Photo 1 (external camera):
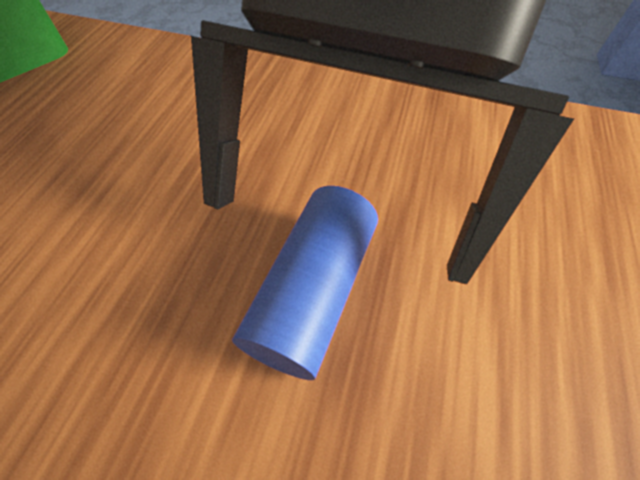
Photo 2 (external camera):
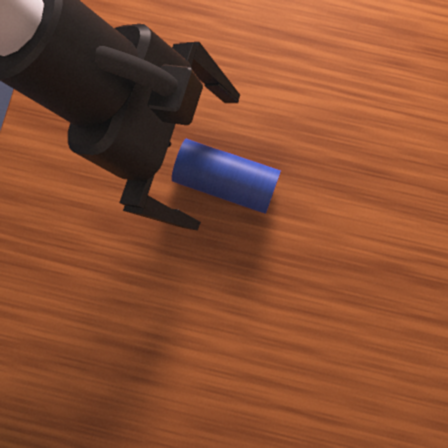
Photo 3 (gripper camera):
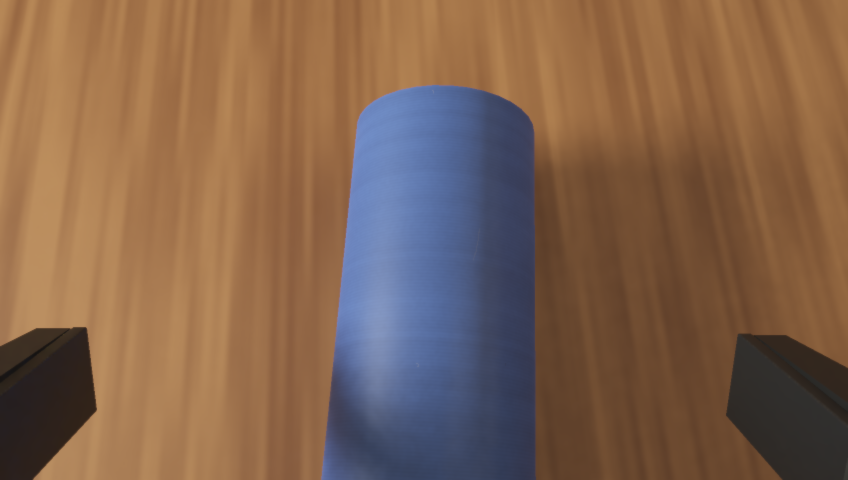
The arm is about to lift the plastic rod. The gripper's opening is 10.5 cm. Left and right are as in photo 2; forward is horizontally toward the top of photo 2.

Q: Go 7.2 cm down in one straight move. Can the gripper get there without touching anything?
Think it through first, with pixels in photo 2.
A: Path of the gripper's tip: [213, 161] to [214, 183]
Height above the table: 3.8 cm to -3.3 cm
After 3.4 cm, a finger hits the table at [225, 115].
Answer: No.
